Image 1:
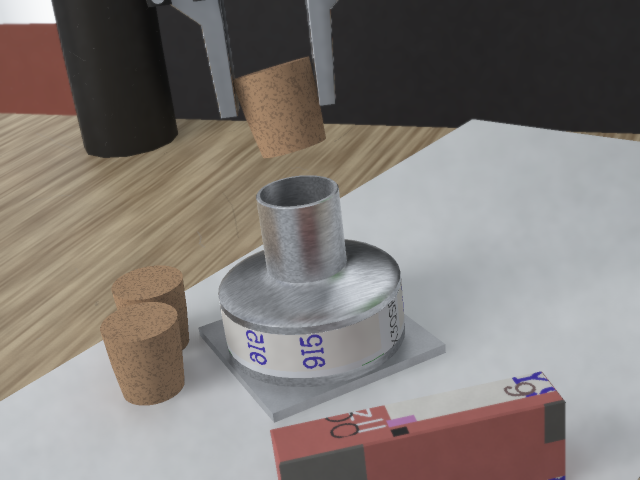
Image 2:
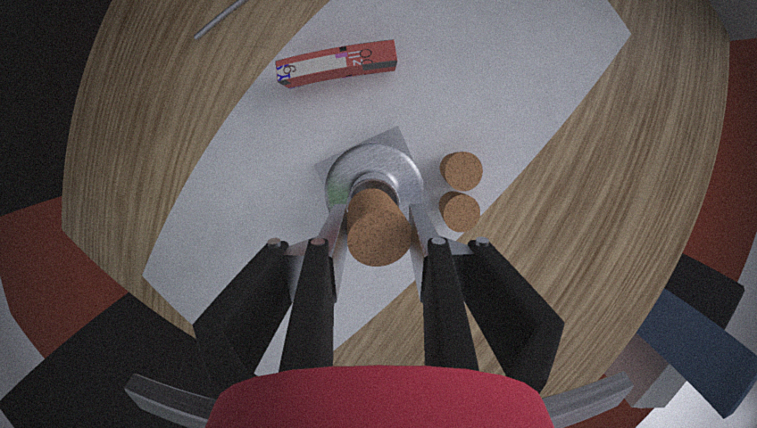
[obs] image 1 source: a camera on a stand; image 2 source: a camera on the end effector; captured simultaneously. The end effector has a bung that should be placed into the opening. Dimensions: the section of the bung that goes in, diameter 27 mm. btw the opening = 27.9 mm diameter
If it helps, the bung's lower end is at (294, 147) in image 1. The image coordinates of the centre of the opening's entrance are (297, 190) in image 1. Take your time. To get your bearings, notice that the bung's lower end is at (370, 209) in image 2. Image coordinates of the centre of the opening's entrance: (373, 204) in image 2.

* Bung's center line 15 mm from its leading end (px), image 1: (282, 107)
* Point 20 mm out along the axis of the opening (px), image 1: (290, 139)
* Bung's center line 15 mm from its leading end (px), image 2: (375, 223)
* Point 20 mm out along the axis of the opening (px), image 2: (372, 213)
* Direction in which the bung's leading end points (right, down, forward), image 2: [-0.17, -0.45, 0.87]
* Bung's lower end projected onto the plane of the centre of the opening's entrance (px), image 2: (371, 202)
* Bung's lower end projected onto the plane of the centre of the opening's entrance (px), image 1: (300, 191)

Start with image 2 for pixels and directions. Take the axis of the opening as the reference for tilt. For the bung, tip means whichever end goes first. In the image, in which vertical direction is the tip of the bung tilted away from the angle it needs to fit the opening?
Up

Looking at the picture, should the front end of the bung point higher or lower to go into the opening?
lower

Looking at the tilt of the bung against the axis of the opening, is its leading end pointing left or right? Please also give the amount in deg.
Left, 9.6 deg

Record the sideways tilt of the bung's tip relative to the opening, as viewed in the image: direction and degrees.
Left, 9.6°

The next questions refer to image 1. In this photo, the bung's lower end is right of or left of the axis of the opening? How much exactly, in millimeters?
Right, 1.1 mm

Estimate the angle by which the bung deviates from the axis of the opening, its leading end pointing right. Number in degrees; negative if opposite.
9.4

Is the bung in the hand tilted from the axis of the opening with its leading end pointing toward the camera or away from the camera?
Toward
